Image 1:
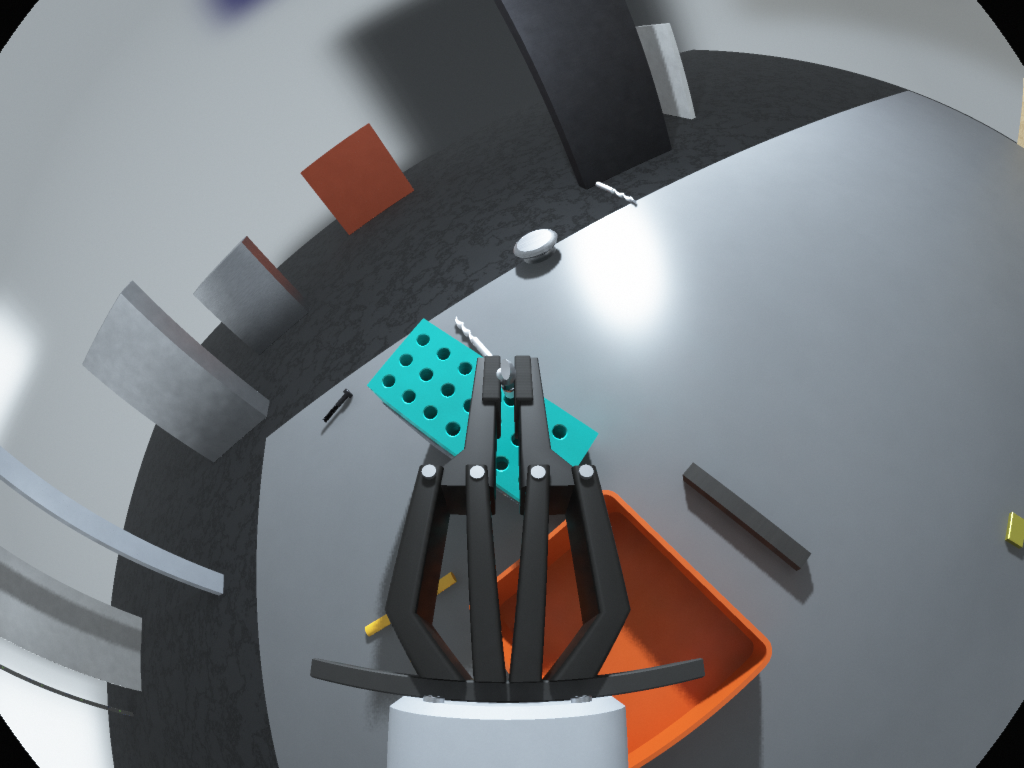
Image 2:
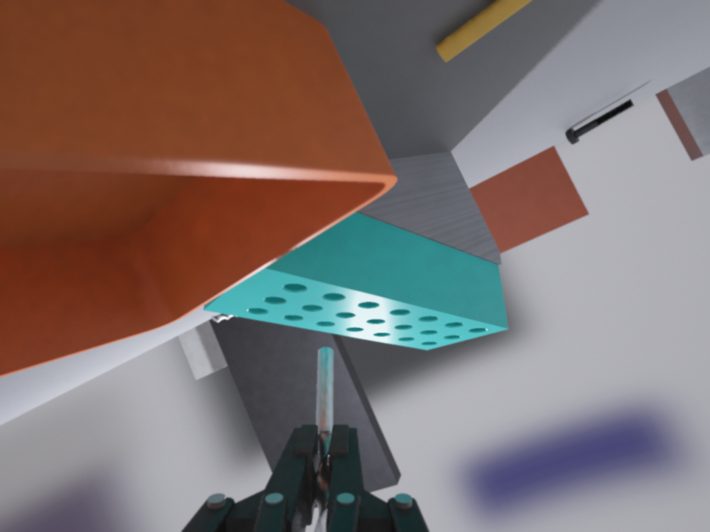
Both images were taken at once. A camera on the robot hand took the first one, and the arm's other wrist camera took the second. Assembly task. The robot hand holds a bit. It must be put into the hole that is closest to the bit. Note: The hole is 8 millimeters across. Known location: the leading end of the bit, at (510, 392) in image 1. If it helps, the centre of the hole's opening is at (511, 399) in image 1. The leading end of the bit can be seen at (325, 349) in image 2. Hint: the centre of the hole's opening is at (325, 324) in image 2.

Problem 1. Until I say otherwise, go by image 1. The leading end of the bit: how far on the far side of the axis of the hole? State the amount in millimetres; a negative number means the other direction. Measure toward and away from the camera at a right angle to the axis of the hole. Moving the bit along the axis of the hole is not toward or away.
0.4
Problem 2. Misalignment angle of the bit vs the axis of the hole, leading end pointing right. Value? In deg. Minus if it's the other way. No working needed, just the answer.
1
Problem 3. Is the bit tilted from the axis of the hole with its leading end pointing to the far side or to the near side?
far side
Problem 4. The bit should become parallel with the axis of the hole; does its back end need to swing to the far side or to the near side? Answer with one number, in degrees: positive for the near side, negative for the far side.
-13
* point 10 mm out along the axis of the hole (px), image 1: (511, 393)
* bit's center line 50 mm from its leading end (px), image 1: (508, 381)
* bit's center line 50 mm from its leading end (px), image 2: (323, 469)
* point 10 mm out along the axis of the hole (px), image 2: (324, 345)
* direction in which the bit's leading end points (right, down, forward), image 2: [-0.03, -0.79, 0.61]
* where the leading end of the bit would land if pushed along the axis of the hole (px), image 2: (326, 324)
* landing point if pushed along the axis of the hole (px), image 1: (510, 398)
